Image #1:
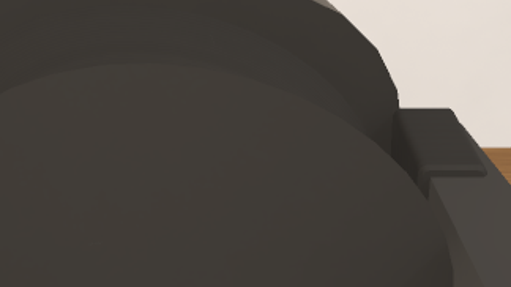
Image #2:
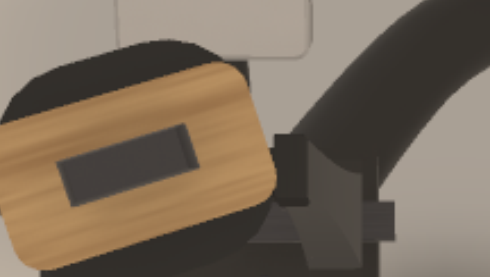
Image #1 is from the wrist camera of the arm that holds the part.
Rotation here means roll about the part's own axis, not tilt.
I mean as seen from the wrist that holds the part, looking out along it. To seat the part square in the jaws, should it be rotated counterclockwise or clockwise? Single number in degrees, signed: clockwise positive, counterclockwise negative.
-17

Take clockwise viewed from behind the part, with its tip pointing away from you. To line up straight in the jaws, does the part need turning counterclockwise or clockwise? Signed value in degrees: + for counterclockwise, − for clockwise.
17
